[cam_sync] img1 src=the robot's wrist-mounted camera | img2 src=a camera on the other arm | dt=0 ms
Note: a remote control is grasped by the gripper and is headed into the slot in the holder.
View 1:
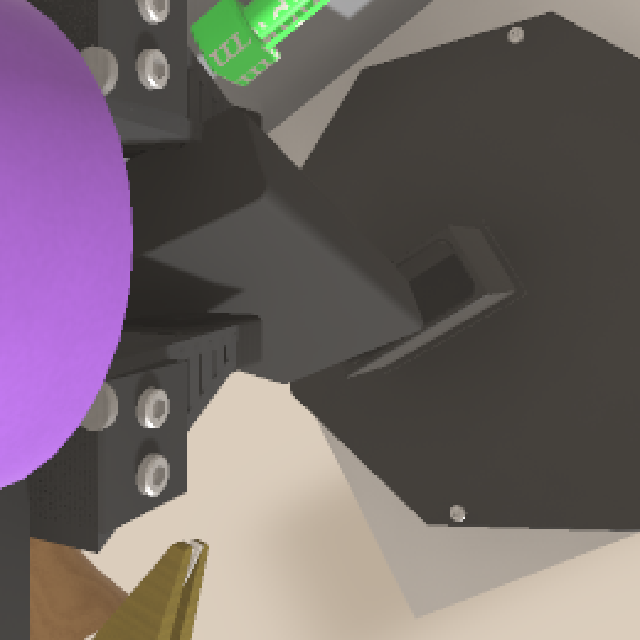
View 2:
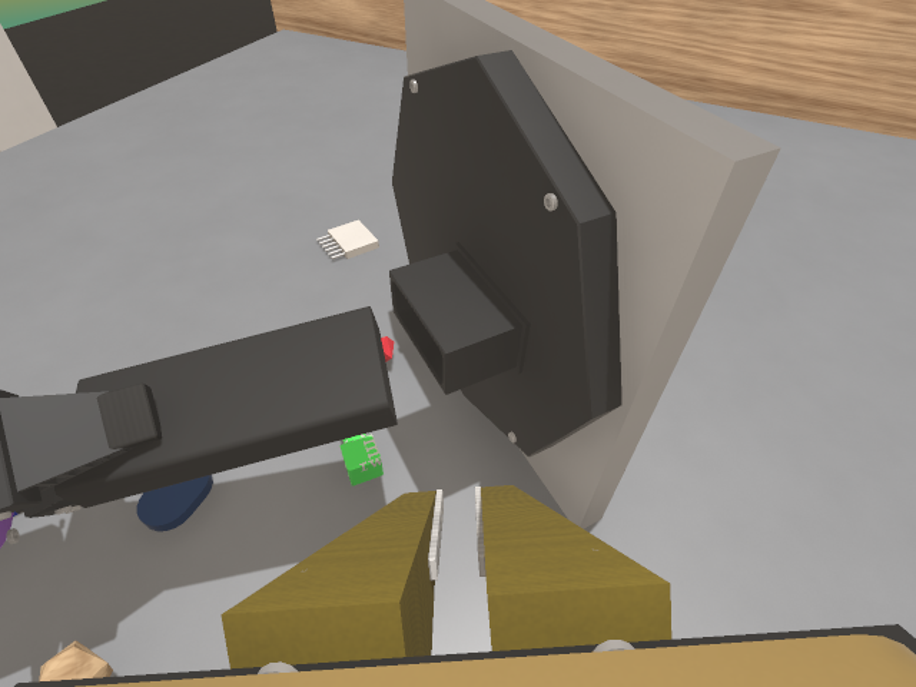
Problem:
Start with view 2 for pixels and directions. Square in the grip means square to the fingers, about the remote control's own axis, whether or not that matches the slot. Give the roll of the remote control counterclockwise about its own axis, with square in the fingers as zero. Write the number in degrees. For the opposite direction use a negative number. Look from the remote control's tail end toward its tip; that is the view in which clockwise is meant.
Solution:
25
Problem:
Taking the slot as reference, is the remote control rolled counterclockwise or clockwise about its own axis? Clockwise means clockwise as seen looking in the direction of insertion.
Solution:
Clockwise
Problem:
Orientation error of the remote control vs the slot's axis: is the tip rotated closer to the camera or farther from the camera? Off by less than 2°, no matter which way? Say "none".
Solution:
Closer
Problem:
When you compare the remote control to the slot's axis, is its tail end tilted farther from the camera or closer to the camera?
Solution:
Farther
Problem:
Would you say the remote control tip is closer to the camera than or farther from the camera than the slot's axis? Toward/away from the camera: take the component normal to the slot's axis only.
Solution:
Closer
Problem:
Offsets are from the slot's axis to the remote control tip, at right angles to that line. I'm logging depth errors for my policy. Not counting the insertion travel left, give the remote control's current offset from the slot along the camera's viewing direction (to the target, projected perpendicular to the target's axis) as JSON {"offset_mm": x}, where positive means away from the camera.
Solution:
{"offset_mm": -7.9}
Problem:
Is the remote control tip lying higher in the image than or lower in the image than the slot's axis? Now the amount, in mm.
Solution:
Lower, 7.1 mm
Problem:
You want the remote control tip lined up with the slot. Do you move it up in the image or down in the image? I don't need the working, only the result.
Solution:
Up
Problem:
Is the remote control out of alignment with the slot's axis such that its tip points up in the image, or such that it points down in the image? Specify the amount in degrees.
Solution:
Down, 5°
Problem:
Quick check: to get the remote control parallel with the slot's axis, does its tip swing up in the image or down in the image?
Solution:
Up
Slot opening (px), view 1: (395, 304)
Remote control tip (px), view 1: (341, 330)
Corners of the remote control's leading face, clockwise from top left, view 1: (263, 332), (404, 273), (426, 328), (279, 386)
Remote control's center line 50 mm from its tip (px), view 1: (269, 289)
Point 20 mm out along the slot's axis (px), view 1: (365, 308)
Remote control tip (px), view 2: (383, 363)
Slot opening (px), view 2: (415, 330)
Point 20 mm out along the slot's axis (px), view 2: (365, 348)
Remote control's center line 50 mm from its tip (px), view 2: (241, 400)
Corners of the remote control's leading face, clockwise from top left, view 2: (369, 303), (379, 329), (398, 427), (388, 405)
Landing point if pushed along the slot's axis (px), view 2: (428, 347)
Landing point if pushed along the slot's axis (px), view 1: (367, 325)
